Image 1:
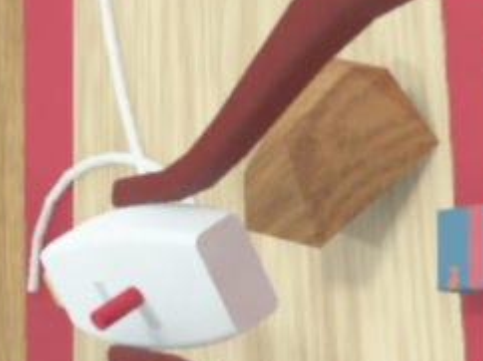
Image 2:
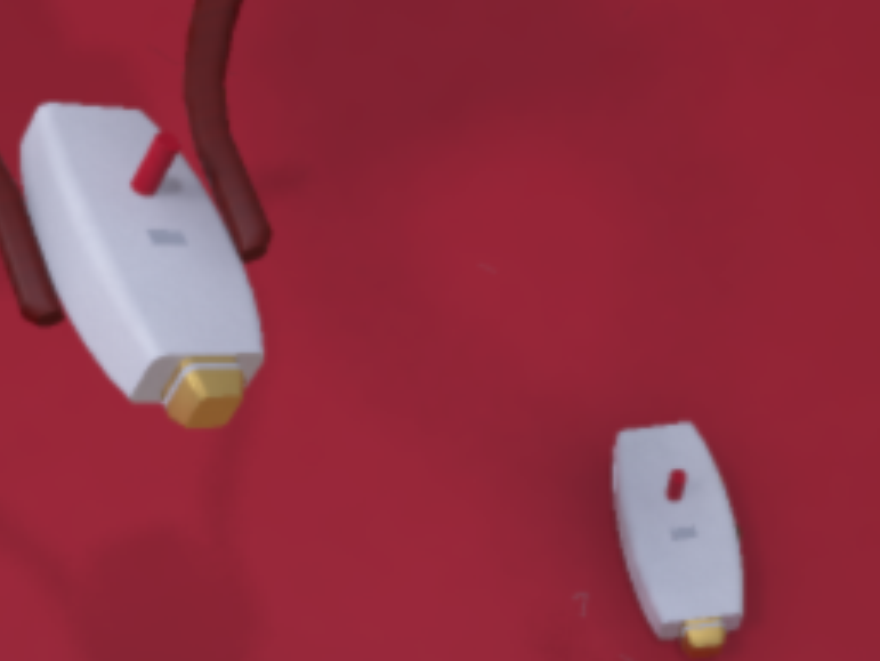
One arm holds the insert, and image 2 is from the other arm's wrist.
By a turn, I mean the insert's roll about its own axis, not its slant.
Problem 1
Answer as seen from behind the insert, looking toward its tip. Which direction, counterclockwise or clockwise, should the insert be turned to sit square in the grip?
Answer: Clockwise
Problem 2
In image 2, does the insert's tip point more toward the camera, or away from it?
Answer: Toward
